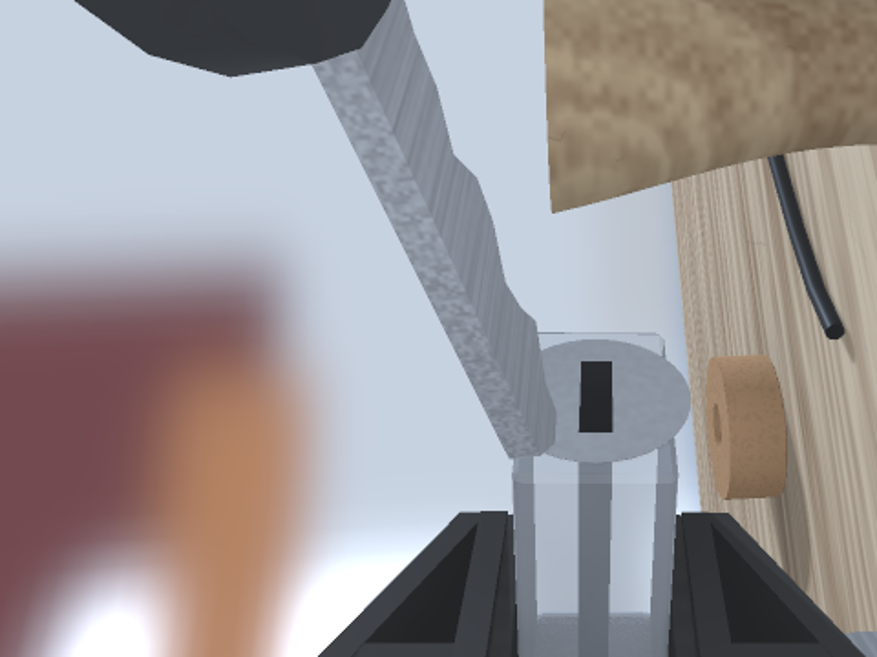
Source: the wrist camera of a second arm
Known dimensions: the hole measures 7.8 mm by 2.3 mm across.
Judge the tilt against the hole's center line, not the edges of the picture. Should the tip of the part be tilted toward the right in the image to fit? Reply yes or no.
no

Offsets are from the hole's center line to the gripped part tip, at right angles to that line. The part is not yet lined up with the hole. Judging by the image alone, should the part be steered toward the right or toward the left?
Toward the right

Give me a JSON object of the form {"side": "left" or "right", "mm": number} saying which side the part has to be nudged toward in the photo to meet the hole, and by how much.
{"side": "right", "mm": 3.6}

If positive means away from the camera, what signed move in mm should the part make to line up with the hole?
+6.3 mm

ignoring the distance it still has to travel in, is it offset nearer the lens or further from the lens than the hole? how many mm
nearer the lens, 6.3 mm

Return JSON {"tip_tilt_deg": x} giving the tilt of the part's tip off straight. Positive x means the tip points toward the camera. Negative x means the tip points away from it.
{"tip_tilt_deg": -17}

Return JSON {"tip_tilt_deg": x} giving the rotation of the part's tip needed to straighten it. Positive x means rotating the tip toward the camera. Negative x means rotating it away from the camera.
{"tip_tilt_deg": 17}
